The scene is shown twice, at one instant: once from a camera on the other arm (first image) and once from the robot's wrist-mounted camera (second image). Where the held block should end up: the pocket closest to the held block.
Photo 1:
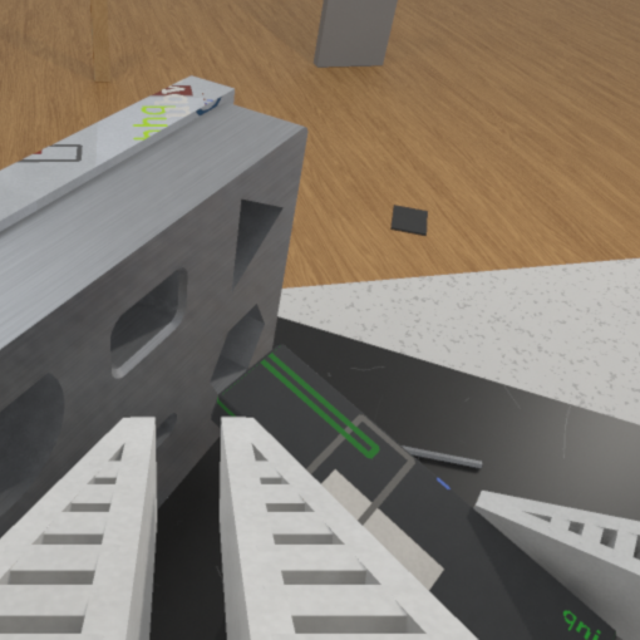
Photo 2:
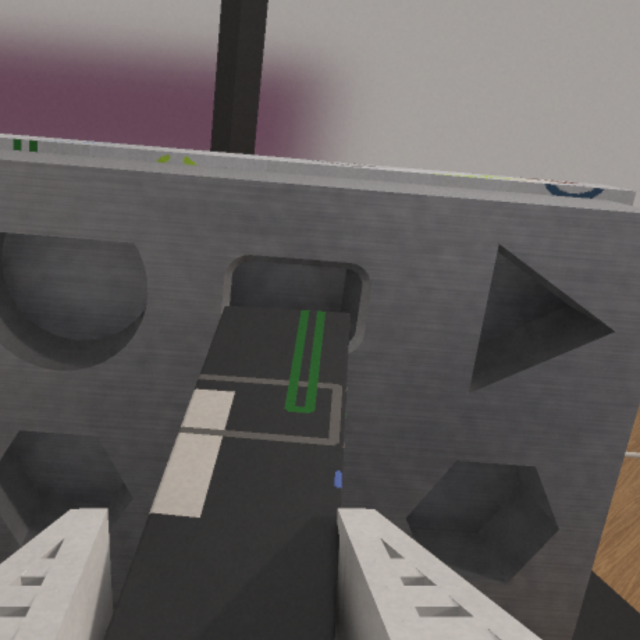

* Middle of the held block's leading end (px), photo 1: [244, 379]
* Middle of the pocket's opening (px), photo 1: [151, 322]
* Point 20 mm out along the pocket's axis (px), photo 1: [213, 353]
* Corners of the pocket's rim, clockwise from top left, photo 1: [114, 326], [184, 268], [182, 318], [116, 377]
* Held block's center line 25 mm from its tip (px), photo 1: [325, 452]
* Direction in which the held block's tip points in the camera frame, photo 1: [-0.70, -0.62, 0.35]
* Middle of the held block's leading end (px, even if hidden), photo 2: [286, 334]
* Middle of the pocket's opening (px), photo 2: [295, 306]
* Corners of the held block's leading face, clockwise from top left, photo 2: [228, 306], [346, 313], [342, 361], [229, 353]
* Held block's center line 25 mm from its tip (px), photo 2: [271, 409]
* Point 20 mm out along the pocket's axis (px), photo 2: [304, 330]
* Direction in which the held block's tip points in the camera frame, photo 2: [0.16, -0.52, 0.84]
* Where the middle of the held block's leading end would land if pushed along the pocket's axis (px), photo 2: [275, 294]
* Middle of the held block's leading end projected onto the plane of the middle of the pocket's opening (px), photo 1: [140, 325]

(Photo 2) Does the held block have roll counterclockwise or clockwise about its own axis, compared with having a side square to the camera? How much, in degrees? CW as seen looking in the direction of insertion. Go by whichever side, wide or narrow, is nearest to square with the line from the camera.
8° counterclockwise

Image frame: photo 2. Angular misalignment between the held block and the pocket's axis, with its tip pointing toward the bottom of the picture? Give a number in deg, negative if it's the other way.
-12

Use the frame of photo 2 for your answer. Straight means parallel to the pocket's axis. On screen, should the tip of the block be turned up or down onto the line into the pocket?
down

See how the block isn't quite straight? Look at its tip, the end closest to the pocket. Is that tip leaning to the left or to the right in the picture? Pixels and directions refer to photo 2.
Right

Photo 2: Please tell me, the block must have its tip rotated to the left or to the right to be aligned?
To the left.

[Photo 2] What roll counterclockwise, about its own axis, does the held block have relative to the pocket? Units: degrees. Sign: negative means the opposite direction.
+5

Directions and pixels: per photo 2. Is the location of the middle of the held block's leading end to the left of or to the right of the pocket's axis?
Left

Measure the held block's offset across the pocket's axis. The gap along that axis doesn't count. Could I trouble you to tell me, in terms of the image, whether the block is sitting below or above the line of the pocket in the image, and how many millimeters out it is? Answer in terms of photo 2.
Above, 2.7 mm

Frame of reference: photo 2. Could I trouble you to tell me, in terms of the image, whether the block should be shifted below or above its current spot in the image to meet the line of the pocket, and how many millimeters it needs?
Below, 2.7 mm

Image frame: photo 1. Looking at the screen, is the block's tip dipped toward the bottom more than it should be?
No

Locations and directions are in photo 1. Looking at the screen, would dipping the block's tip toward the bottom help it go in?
Yes
